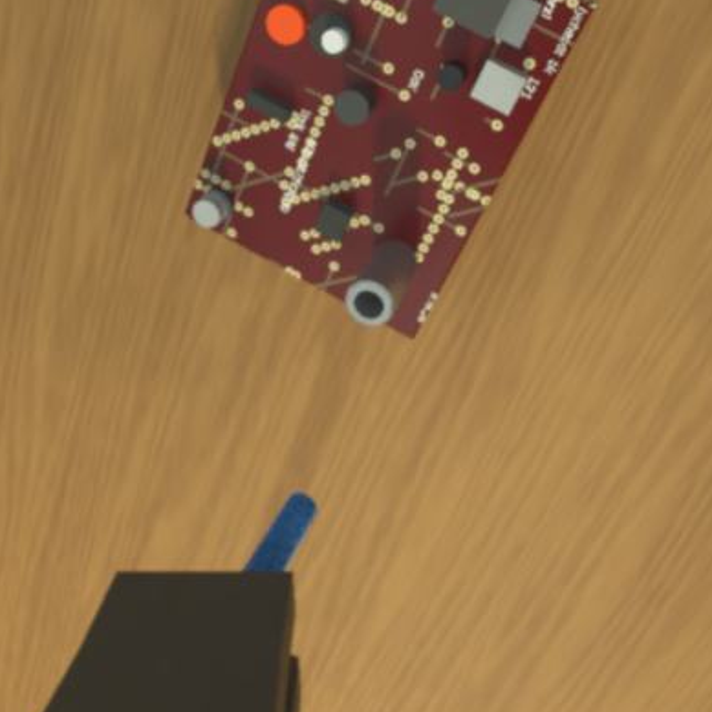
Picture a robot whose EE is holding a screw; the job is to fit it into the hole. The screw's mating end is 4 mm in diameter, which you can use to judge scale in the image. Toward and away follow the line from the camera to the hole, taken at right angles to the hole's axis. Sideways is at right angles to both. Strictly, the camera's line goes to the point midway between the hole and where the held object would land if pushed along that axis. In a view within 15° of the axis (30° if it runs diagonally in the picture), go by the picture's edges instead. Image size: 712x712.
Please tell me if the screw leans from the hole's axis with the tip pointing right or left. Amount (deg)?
2° right
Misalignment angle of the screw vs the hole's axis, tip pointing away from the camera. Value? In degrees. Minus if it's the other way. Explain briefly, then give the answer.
If it were straight, the screw would be seen about 48° from end-on
It's seen about 43° from end-on
Its rear end leans 48 - 43 = 5° toward the camera, so its tip points away from the camera
Final answer: 5
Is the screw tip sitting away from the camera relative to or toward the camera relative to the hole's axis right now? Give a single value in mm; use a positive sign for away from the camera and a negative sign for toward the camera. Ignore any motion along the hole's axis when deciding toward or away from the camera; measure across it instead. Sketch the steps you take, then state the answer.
Tip at [302, 505], hole at [368, 304]
Gap along the axis ≈ 40.1 mm
Pushed straight in, it lands at [393, 333]
Its miss has a component of 11.8 px away from the camera
Scale that way ≈ 5.05 px/mm
Offset = 11.8 / 5.05 = 2.3 mm
Final answer: 2.3
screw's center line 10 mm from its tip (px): [267, 563]
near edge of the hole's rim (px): [375, 292]
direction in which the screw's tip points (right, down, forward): [0.25, -0.24, 0.94]
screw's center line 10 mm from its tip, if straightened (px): [268, 570]
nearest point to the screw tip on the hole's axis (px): [267, 468]
